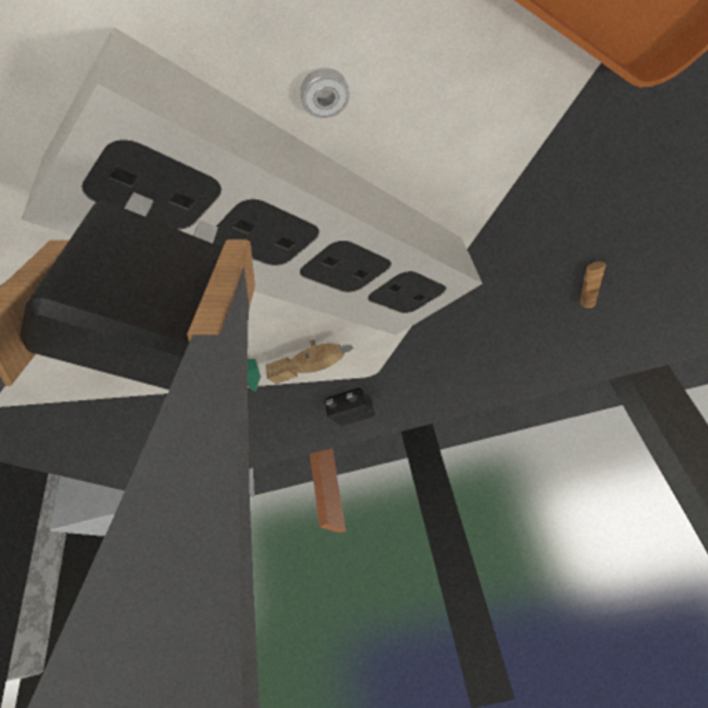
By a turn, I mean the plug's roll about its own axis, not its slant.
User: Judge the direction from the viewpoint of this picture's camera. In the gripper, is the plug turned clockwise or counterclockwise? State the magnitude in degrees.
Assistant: 31° clockwise

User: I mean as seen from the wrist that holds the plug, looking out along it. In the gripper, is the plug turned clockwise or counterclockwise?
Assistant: Clockwise
